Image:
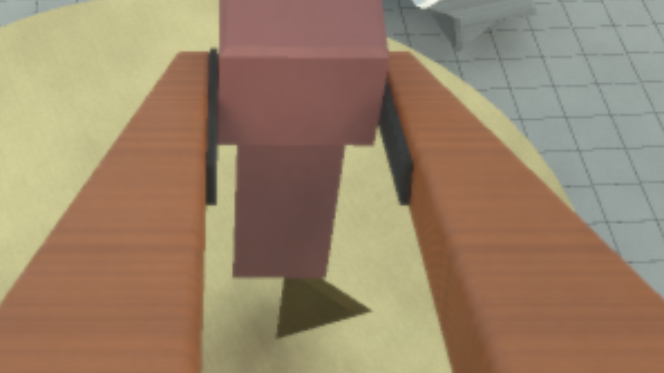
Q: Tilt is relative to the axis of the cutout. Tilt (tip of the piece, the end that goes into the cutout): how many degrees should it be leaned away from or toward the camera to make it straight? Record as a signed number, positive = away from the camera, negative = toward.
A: -8°
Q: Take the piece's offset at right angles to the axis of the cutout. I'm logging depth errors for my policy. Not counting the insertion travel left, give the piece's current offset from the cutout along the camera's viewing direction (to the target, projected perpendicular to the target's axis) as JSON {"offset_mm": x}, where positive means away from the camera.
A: {"offset_mm": 1}
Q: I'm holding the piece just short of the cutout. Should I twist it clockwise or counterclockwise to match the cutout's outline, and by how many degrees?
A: Counterclockwise, 22 degrees.
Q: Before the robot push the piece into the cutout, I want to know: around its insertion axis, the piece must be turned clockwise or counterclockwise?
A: Counterclockwise
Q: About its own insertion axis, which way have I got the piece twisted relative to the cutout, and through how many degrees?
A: Clockwise, through 22 degrees.
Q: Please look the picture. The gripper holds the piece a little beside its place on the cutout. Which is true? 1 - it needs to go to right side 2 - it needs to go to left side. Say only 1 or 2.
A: 1
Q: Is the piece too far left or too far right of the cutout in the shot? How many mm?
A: Left, 7 mm
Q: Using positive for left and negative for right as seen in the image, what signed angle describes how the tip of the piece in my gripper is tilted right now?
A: -3°
